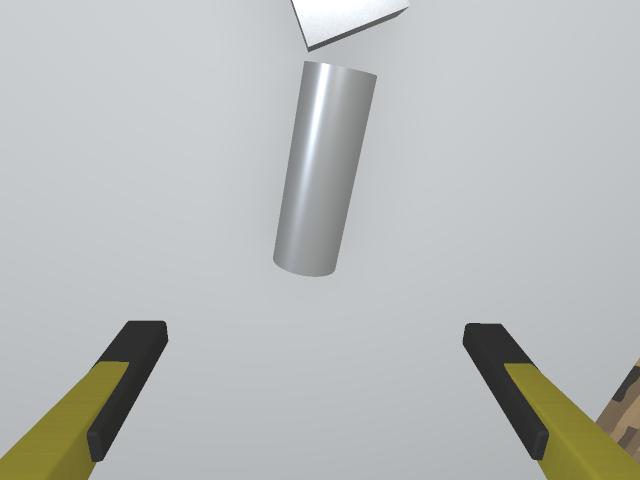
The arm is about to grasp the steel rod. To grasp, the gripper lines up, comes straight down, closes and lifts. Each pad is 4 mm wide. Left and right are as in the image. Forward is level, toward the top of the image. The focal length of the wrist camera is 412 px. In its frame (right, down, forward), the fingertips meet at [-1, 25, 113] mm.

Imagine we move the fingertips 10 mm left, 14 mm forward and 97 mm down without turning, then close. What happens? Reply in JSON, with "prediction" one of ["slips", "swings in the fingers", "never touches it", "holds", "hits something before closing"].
{"prediction": "holds"}
